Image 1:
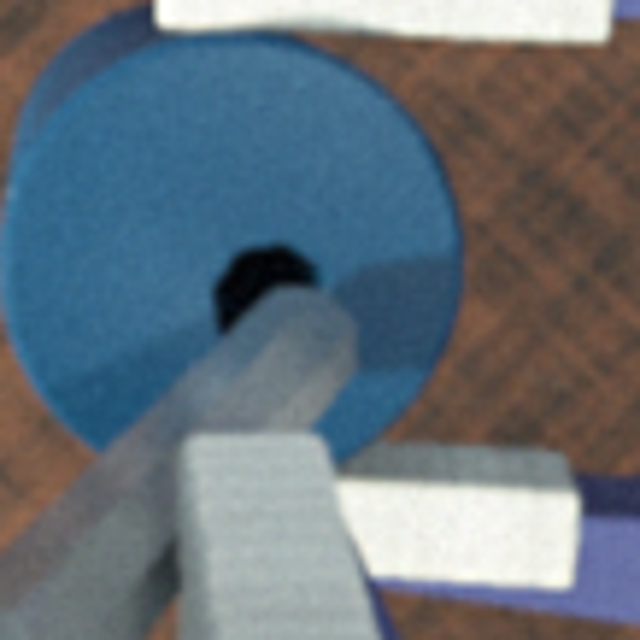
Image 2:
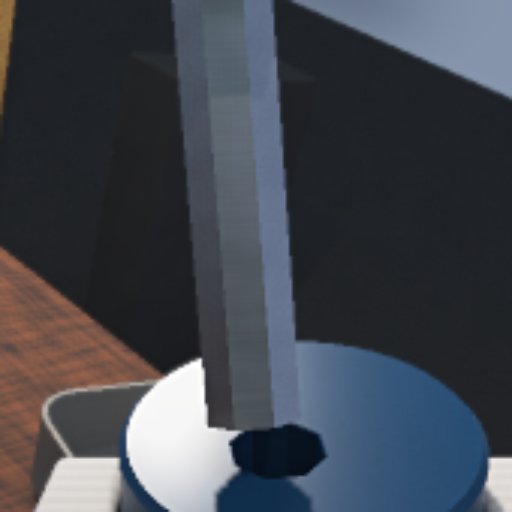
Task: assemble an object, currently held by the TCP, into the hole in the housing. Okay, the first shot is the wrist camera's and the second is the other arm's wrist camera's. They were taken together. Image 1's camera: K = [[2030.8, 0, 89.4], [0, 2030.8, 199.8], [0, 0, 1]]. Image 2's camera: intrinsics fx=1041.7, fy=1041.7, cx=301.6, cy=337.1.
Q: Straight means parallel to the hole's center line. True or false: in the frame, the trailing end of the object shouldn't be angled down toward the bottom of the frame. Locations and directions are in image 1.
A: True
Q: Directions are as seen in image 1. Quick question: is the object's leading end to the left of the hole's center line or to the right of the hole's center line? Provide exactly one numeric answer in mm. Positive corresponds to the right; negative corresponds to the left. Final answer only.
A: 2.0
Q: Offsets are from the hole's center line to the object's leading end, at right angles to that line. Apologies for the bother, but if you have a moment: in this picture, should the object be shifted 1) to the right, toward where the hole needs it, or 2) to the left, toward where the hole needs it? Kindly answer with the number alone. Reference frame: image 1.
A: 2
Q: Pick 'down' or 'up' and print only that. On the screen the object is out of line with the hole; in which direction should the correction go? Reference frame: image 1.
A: up
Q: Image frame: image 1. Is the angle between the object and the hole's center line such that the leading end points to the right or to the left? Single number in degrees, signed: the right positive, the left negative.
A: 21
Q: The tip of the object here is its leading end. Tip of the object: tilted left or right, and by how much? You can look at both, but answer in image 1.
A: Right by 21°
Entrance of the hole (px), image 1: [271, 301]
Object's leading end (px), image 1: [300, 343]
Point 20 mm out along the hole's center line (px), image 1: [298, 349]
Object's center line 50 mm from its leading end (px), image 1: [103, 560]
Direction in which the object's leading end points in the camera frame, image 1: [0.35, -0.21, 0.91]
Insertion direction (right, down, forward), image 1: [-0.02, -0.14, 0.99]
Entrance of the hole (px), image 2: [278, 448]
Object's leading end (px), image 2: [253, 418]
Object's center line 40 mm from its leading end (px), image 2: [224, 26]
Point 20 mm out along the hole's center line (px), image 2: [281, 286]
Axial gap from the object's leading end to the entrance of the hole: 5.3 mm
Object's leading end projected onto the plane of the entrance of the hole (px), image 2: [253, 459]
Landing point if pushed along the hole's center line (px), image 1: [293, 330]
